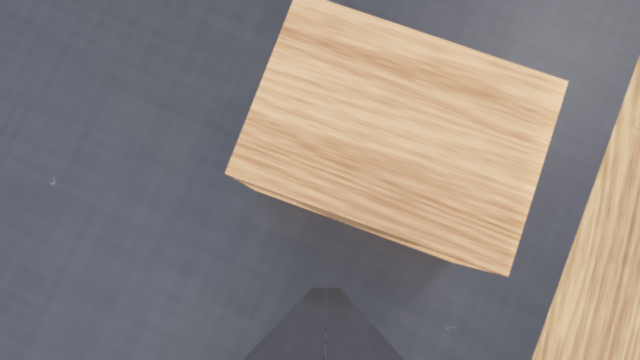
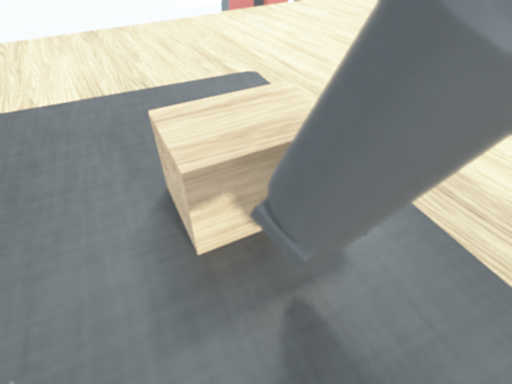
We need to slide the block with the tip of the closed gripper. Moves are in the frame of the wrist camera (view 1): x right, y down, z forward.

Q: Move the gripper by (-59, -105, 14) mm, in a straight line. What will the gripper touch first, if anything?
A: The block
